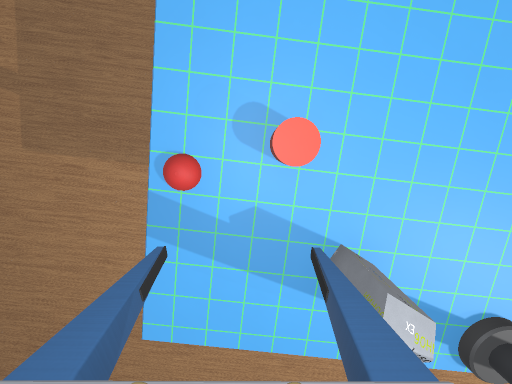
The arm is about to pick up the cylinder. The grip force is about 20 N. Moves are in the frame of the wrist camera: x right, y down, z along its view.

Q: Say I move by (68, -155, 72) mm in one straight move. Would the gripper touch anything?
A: No
